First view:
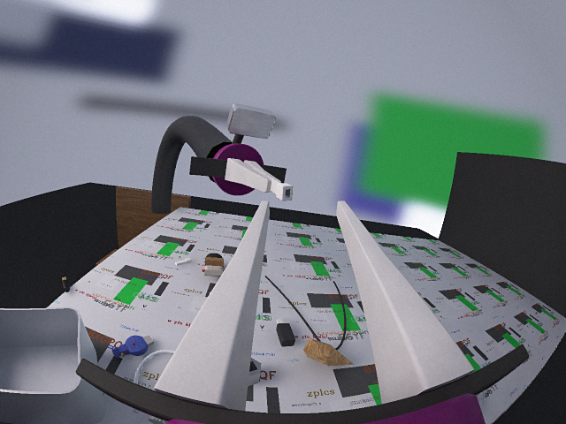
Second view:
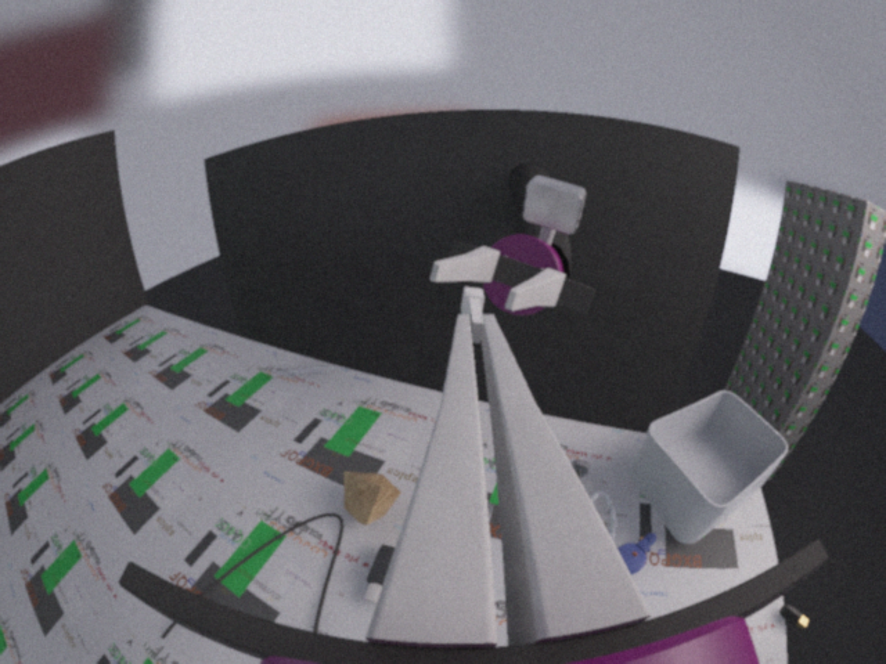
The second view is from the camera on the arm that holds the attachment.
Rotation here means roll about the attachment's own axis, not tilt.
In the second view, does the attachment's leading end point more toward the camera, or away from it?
away
